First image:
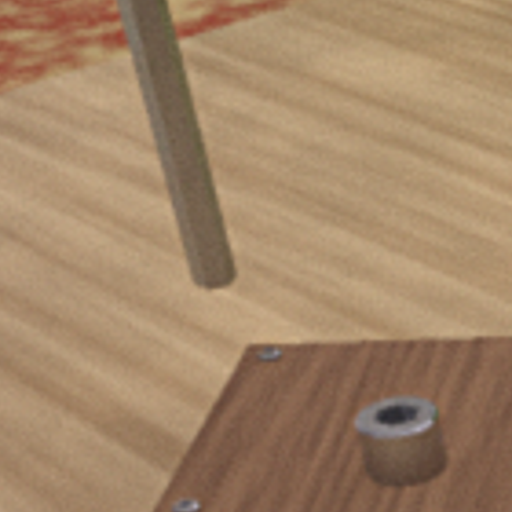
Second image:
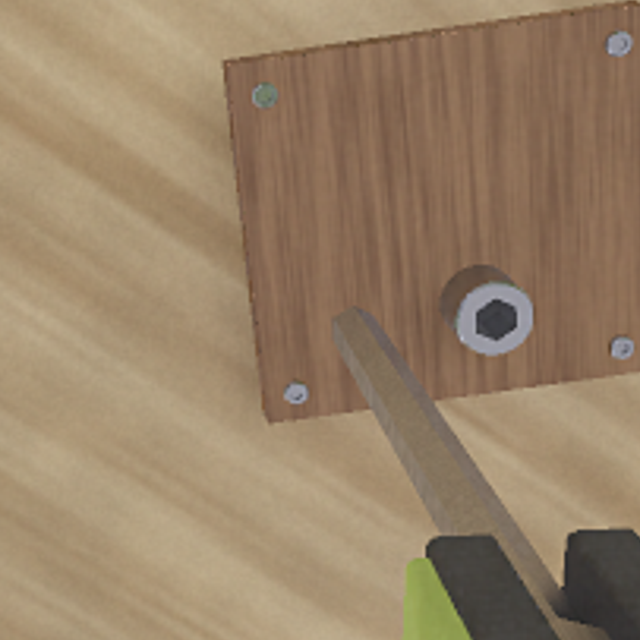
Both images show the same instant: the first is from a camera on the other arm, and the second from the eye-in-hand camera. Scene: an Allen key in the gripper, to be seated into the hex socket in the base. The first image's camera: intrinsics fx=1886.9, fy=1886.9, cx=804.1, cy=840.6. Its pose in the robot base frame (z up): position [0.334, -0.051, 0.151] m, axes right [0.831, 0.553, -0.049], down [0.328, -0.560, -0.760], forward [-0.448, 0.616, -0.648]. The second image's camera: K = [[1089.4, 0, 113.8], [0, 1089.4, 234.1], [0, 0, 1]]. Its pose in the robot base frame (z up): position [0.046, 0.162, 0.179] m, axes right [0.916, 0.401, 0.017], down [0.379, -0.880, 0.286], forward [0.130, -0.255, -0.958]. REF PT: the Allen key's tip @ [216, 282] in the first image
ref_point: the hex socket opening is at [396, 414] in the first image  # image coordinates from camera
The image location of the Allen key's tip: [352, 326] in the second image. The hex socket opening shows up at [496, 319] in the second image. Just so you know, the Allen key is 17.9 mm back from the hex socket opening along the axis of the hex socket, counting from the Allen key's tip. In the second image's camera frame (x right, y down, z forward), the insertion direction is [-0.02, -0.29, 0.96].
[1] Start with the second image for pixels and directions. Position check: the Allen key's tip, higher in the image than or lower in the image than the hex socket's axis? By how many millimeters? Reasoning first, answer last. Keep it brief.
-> Tip at [352, 326], hex socket at [496, 319]
Gap along the axis ≈ 17.9 mm
Pushed straight in, it lands at [326, 285]
Its miss has a component of 35.9 px up in the image
Scale that way ≈ 5.91 px/mm
Offset = 35.9 / 5.91 = 6.1 mm
So: Higher, 6.1 mm
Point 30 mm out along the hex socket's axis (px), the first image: [357, 225]
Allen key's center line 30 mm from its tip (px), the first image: [163, 82]
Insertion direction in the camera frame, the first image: [0.05, 0.76, 0.65]
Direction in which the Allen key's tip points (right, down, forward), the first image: [0.05, 0.76, 0.65]
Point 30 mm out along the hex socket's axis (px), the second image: [575, 400]
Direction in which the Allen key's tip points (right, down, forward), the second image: [-0.02, -0.29, 0.96]
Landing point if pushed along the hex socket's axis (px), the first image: [244, 389]
